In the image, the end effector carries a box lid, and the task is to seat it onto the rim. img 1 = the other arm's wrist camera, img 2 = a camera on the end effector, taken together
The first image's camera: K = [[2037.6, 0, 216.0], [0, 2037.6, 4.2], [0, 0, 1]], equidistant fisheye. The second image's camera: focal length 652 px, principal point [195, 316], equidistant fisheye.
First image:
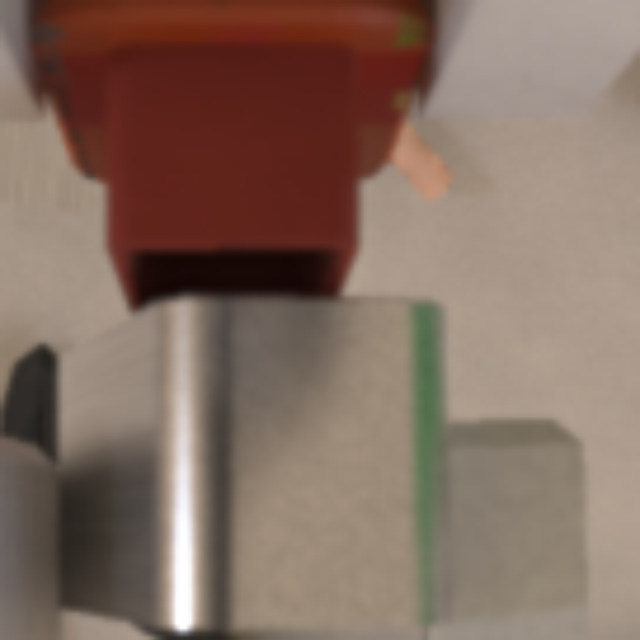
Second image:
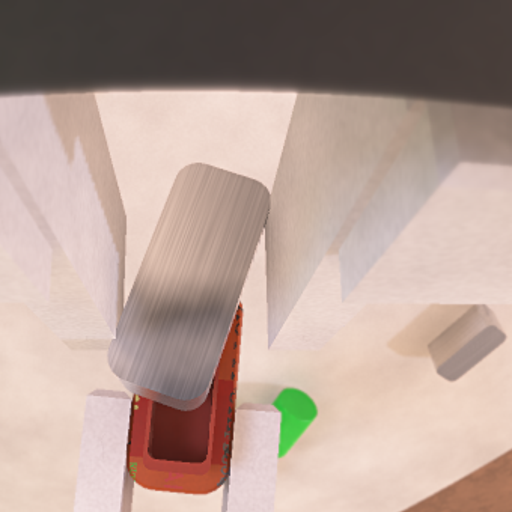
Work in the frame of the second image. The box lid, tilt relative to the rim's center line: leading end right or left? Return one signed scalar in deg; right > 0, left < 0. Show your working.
Leading end at [192, 303]
10 mm back along its center line: [192, 287]
If it were straight, that would be at [191, 287]
The difference has a component of 0.4 px right
At about 6.21 px/mm, that's 0.4 / 6.21 = 0.1 mm
Its tail end leans asin(0.1 / 10) = 1° that way, so its leading end points left
Answer: -1
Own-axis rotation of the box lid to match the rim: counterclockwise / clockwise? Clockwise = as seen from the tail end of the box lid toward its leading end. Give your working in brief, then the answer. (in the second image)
Across its leading end, its midline runs from [150, 288] to [234, 317]
Matched to the rim, that would run from [147, 299] to [236, 307]
So it's rolled about 14° clockwise
Answer: Counterclockwise
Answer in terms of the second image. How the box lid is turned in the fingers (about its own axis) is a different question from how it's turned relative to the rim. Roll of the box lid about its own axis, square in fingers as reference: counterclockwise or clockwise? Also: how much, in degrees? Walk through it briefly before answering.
Across its leading end, its midline runs from [150, 288] to [234, 317]
Square in the fingers, that would run from [147, 303] to [236, 303]
So it's rolled about 19° clockwise
Answer: 19 degrees clockwise
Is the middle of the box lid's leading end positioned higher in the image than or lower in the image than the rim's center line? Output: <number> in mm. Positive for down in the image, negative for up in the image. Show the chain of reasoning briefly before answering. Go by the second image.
Leading end at [192, 303], rim at [184, 378]
Gap along the axis ≈ 0.6 mm
Pushed straight on, it lands at [192, 304]
Its miss has a component of 74.4 px up in the image
Scale that way ≈ 5.62 px/mm
Offset = 74.4 / 5.62 = 13.2 mm
Answer: -13.2
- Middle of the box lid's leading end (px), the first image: [232, 332]
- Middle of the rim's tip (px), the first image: [232, 290]
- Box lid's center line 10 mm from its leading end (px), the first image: [232, 501]
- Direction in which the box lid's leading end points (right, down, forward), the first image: [0.00, -0.97, 0.26]
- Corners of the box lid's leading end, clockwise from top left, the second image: [185, 198], [265, 225], [199, 416], [113, 386]
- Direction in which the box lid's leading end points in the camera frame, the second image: [-0.01, 0.24, 0.97]
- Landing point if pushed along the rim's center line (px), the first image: [232, 321]
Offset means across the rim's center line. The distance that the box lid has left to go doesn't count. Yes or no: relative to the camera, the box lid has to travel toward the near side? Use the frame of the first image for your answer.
Yes
